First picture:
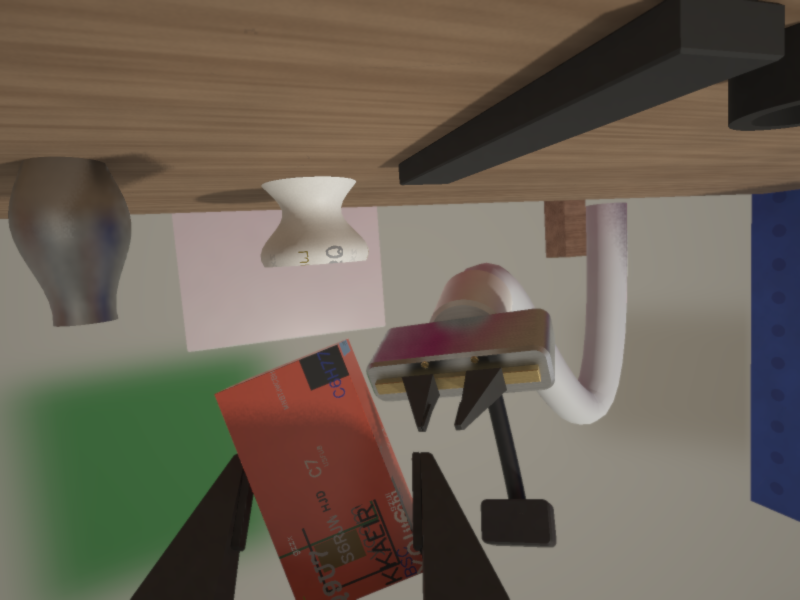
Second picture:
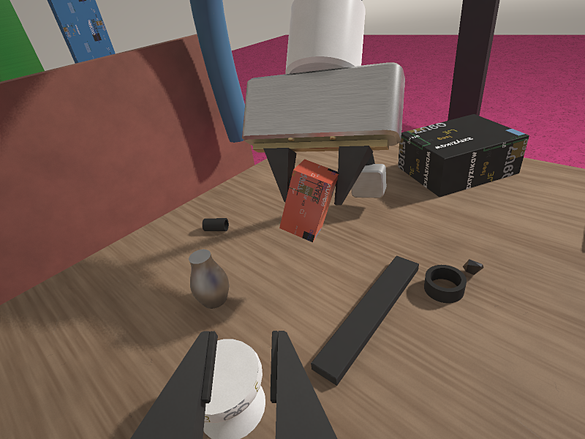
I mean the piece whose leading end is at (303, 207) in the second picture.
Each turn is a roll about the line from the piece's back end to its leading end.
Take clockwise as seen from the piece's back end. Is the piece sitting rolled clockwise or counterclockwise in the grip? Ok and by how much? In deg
22° counterclockwise
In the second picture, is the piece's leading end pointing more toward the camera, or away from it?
toward
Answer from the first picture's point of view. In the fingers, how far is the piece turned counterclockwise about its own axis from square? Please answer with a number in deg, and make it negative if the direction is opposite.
22
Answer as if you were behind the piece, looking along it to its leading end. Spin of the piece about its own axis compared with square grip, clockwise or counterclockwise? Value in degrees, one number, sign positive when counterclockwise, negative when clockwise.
22
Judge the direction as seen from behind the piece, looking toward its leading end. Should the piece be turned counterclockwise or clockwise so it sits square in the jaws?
clockwise
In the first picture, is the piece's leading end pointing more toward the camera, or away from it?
away
